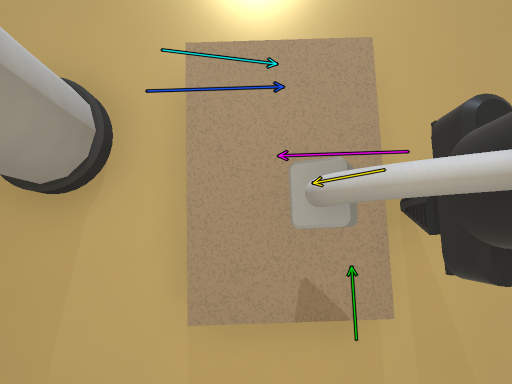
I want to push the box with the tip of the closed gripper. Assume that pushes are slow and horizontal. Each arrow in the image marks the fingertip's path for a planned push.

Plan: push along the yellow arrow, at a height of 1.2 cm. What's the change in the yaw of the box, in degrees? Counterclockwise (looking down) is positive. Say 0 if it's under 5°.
0

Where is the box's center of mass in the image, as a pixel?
(281, 181)
